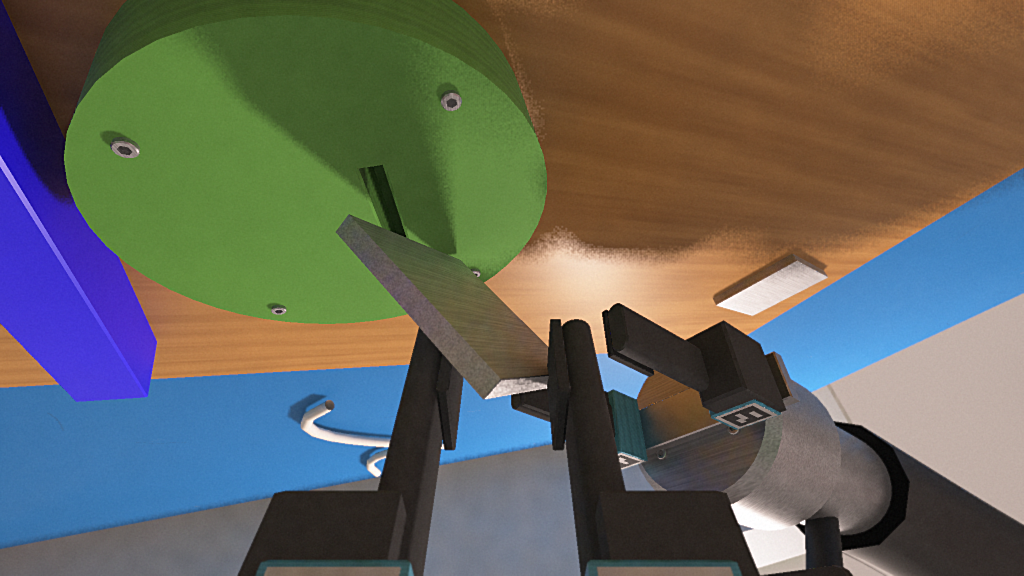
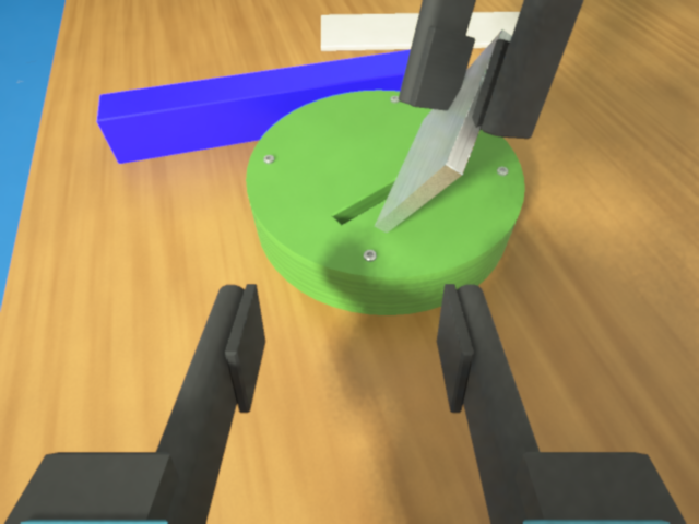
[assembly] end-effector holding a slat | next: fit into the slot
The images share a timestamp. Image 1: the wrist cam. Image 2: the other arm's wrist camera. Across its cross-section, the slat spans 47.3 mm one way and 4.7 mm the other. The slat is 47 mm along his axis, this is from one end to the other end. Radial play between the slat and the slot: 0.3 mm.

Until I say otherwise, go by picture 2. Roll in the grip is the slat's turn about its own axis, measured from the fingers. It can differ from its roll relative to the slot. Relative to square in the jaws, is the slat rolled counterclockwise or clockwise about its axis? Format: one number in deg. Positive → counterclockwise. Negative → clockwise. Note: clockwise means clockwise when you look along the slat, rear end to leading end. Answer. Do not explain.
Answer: +31
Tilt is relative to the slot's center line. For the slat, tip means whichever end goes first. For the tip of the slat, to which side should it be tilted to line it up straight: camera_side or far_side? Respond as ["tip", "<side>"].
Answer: ["tip", "camera_side"]
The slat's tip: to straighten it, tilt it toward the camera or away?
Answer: Toward, by 21°.
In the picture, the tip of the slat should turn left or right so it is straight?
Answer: right
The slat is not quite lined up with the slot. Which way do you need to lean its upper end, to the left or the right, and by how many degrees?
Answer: To the left, 21°
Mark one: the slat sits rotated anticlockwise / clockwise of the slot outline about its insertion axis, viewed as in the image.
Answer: anticlockwise
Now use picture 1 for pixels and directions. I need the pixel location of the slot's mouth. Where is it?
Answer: [394, 234]
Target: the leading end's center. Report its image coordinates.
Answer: [409, 248]
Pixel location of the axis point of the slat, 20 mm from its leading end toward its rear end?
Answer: [458, 299]
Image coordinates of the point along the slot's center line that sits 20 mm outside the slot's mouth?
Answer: [402, 298]
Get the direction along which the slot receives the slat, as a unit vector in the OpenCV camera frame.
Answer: [-0.21, -0.85, 0.48]
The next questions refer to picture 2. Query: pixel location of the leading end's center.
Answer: [405, 173]
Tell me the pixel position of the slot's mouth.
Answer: [390, 189]
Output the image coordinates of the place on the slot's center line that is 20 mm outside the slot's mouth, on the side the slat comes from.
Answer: [393, 143]
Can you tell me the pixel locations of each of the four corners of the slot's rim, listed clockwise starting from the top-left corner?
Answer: [332, 214], [432, 158], [442, 165], [342, 223]
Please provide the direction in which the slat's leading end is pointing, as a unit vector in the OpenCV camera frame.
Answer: [-0.32, 0.24, 0.92]
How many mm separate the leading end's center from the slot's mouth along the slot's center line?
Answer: 7.8 mm
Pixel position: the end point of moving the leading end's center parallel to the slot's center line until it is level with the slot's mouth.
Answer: [403, 190]
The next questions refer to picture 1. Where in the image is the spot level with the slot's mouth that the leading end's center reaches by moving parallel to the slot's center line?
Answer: [405, 223]
